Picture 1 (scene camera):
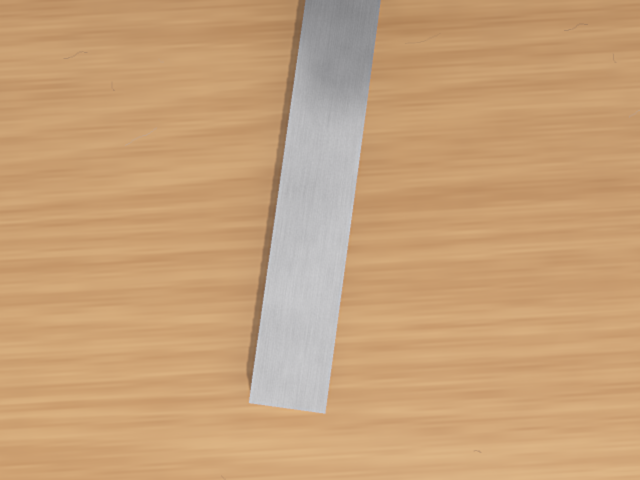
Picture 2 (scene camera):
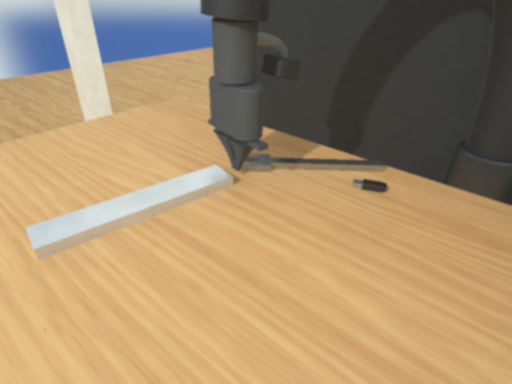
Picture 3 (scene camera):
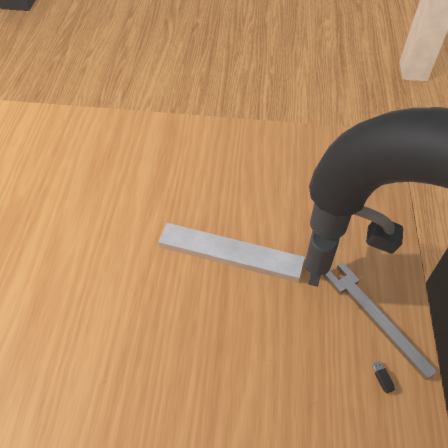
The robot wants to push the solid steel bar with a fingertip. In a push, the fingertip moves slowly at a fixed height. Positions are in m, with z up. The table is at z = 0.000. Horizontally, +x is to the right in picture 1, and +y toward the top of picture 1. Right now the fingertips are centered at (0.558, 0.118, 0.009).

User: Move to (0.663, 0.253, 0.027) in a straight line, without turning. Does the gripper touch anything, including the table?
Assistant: No
